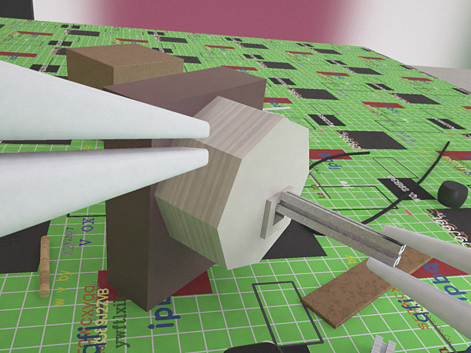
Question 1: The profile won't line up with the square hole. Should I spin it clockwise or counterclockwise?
Spin it 19° counterclockwise.
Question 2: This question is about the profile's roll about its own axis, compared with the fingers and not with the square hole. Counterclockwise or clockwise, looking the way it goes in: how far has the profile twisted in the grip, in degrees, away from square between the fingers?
counterclockwise, 10 degrees
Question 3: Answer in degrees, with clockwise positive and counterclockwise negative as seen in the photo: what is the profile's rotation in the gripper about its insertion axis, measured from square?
-10°
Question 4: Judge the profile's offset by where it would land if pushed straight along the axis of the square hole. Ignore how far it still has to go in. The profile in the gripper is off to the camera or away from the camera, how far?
To the camera, 4.5 mm.
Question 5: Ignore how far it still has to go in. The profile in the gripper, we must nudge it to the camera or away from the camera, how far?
Away from the camera, 4.5 mm.
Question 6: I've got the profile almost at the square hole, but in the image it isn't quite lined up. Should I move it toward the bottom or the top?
bottom
